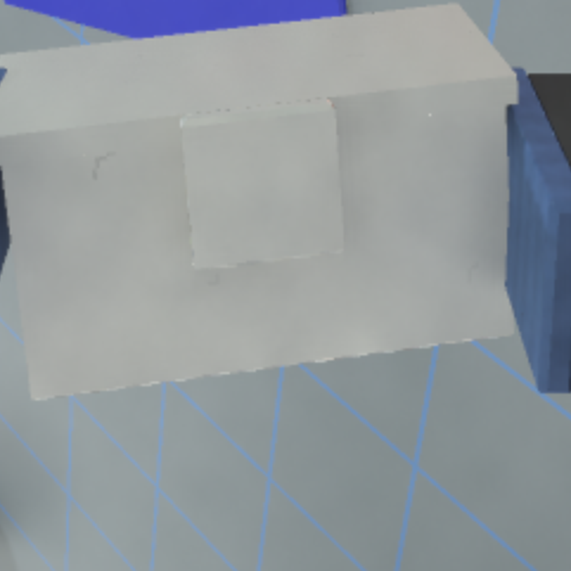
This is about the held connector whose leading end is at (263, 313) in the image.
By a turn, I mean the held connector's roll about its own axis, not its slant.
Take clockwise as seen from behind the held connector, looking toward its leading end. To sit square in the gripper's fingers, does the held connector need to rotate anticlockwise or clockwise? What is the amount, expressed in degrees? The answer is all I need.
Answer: clockwise, 7 degrees
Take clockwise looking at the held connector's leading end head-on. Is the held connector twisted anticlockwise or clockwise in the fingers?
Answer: clockwise
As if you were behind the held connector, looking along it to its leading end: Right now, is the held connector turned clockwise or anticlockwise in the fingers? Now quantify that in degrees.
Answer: anticlockwise, 7 degrees
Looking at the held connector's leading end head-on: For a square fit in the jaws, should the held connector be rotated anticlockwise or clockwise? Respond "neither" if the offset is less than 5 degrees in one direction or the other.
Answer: anticlockwise
